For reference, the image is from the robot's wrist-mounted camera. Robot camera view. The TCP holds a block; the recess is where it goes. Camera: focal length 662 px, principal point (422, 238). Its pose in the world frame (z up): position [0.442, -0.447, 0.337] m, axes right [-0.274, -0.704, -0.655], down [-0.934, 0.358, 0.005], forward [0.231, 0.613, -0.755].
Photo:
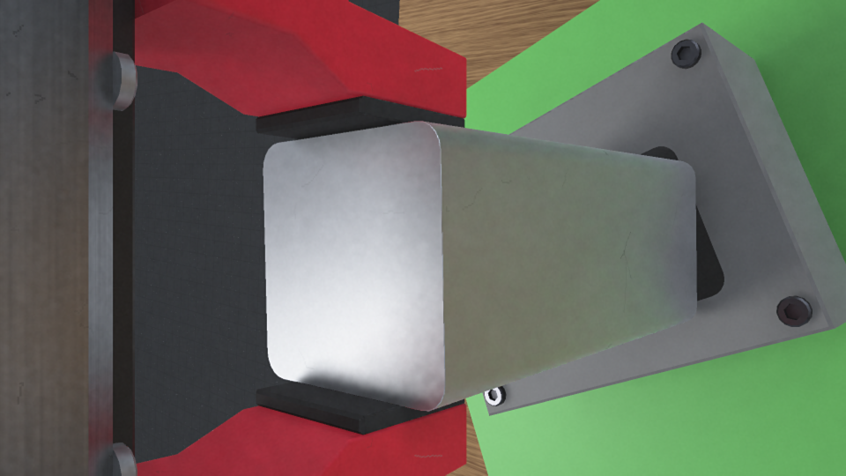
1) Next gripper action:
Roll the block 21.0 deg counterclockwise, as seen from its tail end. Then push it straight in.
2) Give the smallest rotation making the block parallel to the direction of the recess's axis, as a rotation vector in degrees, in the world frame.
[1, 1, 0]
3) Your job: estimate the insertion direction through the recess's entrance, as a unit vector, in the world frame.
[0.00, 0.00, -1.00]
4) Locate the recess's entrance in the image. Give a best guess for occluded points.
(626, 242)
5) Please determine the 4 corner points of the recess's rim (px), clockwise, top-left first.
(541, 201), (670, 139), (730, 290), (587, 335)
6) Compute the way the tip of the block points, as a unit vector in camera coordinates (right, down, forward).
[0.66, -0.03, 0.75]
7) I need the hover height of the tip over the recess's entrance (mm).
5.5
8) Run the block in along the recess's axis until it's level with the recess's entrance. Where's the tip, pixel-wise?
(628, 241)
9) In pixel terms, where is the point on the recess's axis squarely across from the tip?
(617, 242)
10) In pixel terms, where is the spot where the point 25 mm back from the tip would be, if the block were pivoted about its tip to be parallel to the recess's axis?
(567, 242)
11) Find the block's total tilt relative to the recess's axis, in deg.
1.5
